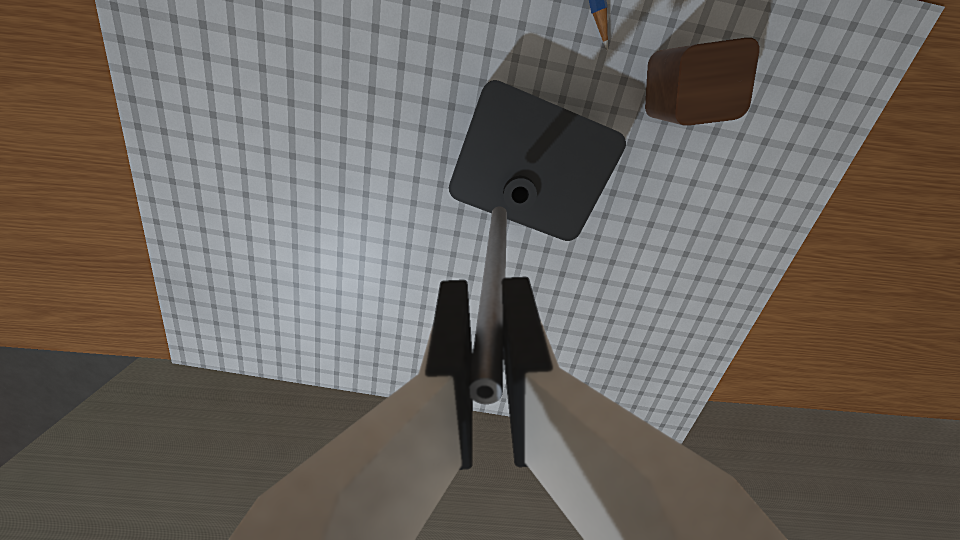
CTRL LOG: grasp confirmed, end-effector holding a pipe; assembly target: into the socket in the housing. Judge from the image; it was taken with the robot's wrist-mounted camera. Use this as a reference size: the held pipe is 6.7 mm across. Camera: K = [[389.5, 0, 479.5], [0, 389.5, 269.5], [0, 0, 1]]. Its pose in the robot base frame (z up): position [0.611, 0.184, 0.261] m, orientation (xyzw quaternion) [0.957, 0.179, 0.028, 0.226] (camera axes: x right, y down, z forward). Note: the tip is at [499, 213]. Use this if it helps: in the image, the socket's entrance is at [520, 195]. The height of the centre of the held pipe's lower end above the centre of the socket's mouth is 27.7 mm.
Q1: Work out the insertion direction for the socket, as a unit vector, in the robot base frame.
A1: [0.00, 0.00, -1.00]
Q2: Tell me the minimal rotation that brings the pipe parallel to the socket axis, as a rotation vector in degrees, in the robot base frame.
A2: [-1, 2, 0]
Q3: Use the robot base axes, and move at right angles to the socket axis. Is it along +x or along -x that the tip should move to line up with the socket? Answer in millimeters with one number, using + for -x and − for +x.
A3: -9.9
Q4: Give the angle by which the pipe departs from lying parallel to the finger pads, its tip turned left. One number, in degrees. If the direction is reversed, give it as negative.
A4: -5
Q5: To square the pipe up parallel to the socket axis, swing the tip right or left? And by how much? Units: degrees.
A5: left, 2°
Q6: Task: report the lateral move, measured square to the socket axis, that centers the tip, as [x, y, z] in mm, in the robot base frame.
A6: [9.9, 4.7, 0.0]
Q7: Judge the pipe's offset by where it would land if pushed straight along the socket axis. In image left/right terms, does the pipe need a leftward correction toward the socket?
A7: No
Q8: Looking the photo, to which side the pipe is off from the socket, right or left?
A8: Left
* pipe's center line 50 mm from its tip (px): [495, 262]
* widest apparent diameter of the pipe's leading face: 15 px
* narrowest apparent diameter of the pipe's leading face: 15 px
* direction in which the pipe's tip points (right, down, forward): [0.07, -0.44, 0.89]
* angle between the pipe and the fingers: 5°
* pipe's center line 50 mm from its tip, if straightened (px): [502, 262]
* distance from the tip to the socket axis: 10.9 mm
